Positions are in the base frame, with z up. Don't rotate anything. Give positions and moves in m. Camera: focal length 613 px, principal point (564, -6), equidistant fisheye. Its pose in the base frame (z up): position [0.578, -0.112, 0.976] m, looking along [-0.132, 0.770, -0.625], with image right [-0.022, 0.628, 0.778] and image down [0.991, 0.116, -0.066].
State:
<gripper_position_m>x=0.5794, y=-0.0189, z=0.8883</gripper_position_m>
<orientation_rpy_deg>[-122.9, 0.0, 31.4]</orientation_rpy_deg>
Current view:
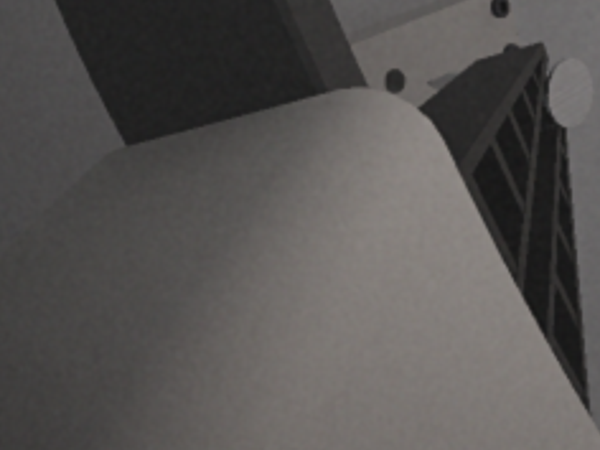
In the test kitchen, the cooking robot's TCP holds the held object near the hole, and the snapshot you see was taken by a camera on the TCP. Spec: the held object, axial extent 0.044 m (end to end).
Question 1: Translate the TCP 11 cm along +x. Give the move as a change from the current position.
x=0.1100, y=0.0000, z=0.0000
